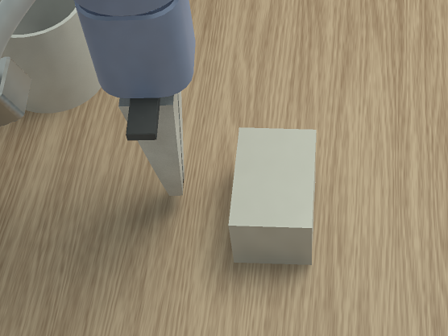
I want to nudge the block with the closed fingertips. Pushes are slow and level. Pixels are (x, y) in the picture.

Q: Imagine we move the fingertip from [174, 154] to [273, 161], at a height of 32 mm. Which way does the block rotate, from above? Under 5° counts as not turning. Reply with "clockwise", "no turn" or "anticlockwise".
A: clockwise
